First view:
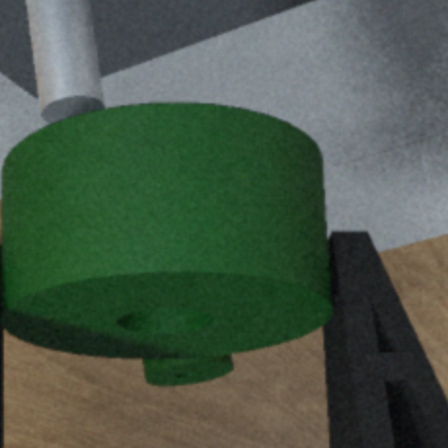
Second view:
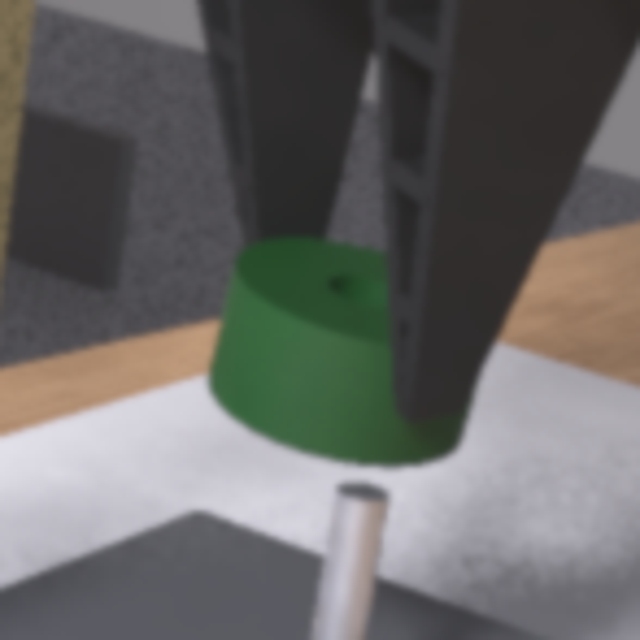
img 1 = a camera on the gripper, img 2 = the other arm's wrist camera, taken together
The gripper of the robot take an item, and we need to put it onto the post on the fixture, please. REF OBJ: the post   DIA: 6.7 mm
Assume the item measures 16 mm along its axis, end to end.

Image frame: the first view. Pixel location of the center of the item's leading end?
(161, 170)
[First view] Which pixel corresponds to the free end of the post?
(73, 111)
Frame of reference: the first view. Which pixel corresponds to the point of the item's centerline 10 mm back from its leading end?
(163, 263)
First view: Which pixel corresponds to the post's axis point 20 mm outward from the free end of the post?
(97, 292)
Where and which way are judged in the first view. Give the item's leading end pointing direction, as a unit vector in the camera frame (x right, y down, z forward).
[-0.01, -0.97, 0.24]
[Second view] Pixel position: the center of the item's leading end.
(335, 407)
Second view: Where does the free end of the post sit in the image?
(363, 491)
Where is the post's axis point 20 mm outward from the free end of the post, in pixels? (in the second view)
(389, 337)
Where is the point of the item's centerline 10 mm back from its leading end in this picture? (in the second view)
(355, 335)
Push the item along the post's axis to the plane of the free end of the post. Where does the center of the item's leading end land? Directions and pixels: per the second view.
(326, 467)
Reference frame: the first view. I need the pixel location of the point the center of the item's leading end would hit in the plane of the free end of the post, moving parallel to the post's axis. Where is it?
(150, 99)
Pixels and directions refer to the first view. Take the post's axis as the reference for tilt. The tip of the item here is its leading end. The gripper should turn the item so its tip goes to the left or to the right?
So the tip goes to the left.
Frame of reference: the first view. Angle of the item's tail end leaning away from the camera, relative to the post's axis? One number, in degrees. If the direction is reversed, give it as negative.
1
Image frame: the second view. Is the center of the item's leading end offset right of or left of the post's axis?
Left
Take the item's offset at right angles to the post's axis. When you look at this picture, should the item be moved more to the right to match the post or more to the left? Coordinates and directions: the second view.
right
